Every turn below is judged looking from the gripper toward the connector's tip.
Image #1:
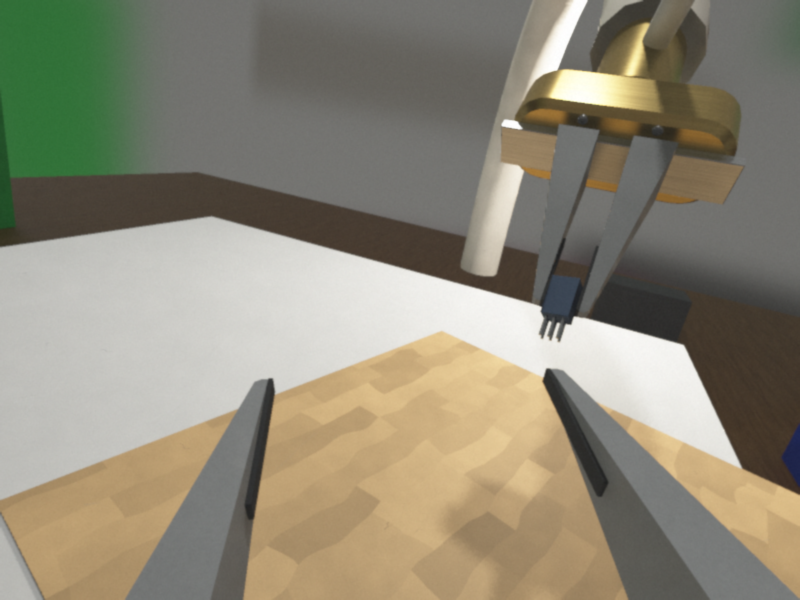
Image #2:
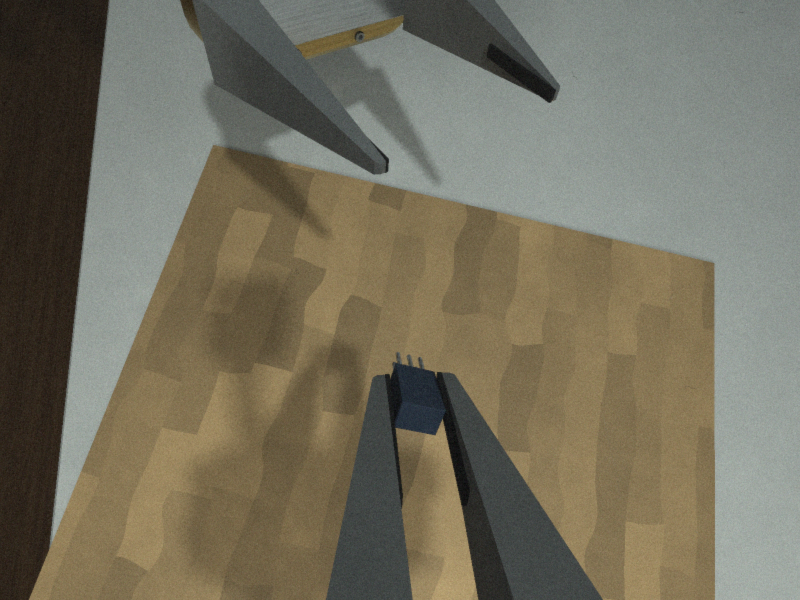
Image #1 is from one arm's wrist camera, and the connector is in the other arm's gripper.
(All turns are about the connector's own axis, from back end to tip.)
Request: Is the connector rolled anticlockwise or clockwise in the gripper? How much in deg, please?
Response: Clockwise, 17 degrees
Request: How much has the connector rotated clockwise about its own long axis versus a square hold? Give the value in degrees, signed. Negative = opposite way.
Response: 17
